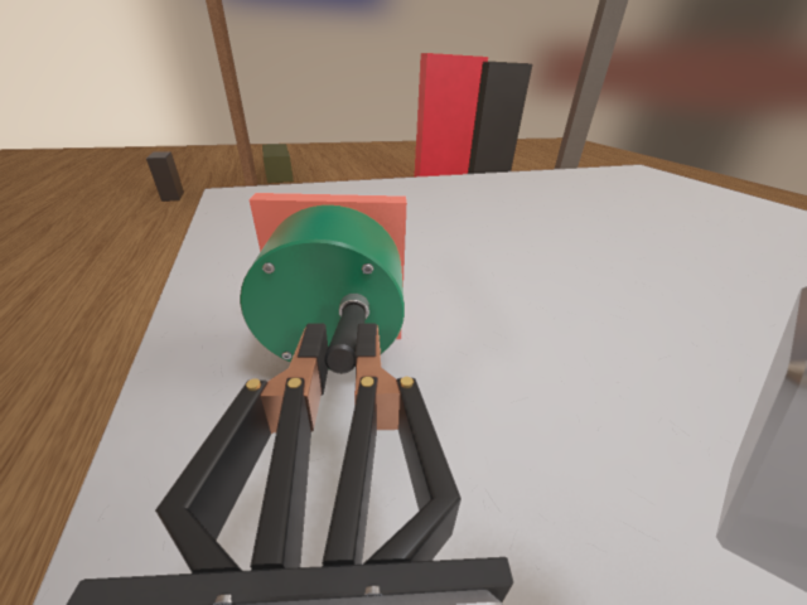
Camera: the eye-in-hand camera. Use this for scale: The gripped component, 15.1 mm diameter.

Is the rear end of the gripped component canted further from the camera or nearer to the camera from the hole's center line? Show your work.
Tip at (354, 315)
50 mm back along its center line: (344, 346)
If it were straight, that would be at (347, 372)
The difference has a component of 22.3 px nearer to the camera
At about 1.4 px/mm, that's 22.3 / 1.4 = 15.9 mm
Its rear end leans asin(15.9 / 50) = 19° that way, so its tip points further from the camera
Final answer: nearer
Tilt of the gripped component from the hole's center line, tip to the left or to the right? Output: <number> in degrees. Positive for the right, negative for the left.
3
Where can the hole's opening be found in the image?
(353, 312)
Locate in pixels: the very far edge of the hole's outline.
(352, 321)
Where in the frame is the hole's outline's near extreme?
(355, 302)
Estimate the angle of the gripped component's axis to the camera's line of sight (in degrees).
19°
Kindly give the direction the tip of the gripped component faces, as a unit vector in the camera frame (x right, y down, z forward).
[-0.06, -0.26, 0.97]
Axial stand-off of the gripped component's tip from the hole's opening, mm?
3.0 mm
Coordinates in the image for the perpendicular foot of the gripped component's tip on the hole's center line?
(353, 315)
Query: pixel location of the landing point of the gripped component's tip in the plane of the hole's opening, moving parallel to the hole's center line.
(354, 312)
